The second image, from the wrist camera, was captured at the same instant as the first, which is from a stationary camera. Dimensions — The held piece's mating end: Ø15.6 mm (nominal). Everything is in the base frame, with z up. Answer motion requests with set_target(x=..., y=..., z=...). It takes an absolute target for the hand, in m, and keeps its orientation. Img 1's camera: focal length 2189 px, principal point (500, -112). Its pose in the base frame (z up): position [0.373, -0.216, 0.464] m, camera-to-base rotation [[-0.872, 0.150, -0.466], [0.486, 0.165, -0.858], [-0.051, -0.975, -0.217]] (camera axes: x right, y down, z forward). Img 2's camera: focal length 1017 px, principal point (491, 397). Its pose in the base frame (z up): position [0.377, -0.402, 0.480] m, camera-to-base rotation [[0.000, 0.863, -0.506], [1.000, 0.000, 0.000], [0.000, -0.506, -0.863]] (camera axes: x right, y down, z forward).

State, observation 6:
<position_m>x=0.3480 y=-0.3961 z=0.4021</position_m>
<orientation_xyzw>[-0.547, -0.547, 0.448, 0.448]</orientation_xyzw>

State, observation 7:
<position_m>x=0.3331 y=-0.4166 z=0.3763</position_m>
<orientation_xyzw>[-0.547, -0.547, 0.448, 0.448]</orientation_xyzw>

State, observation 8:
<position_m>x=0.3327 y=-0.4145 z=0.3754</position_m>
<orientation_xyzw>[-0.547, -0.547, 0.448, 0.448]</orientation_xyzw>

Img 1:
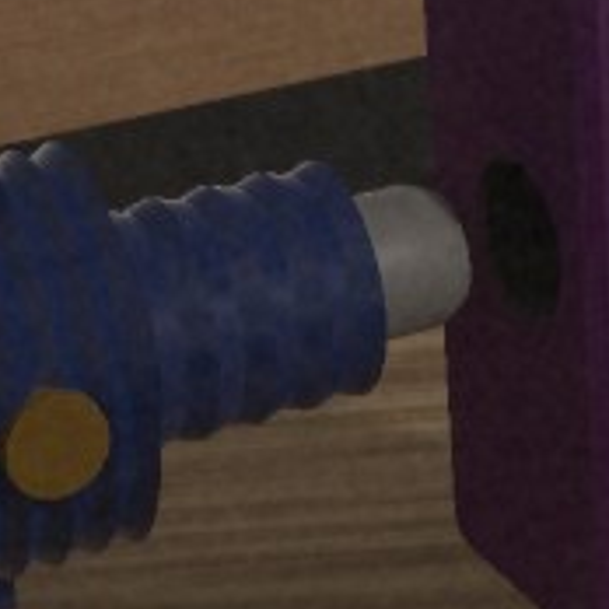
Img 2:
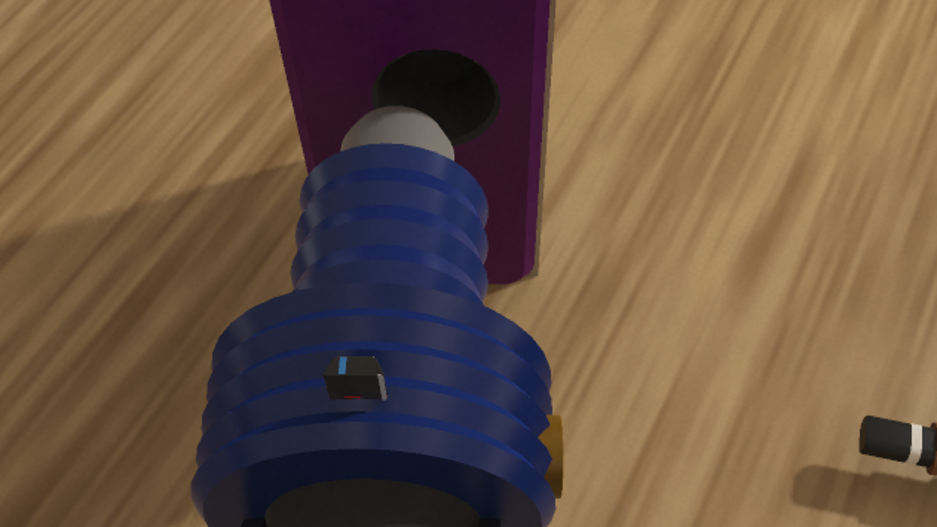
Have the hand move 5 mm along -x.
set_target(x=0.3277, y=-0.4145, z=0.3754)
